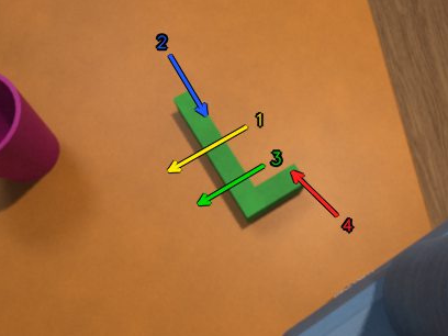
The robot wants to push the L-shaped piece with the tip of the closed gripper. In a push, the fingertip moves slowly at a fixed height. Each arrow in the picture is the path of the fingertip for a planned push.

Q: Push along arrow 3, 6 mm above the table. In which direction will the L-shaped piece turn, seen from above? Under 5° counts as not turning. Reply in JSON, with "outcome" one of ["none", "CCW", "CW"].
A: {"outcome": "CW"}
